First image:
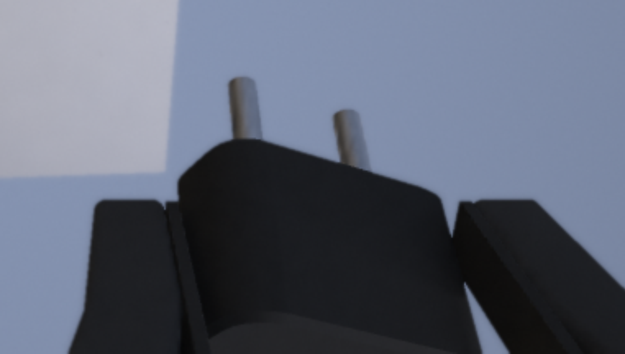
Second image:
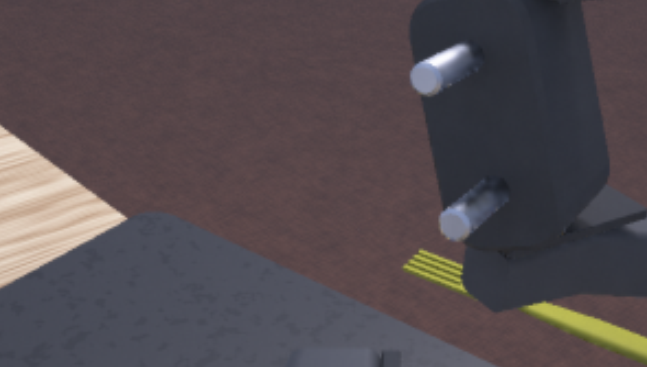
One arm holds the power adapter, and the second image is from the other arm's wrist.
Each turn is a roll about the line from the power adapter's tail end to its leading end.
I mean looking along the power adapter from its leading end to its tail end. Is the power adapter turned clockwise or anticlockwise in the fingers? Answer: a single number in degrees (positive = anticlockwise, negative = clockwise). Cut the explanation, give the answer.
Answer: 22.6

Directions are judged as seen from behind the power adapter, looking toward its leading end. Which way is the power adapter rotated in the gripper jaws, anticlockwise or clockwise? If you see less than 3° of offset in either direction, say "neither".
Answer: Clockwise
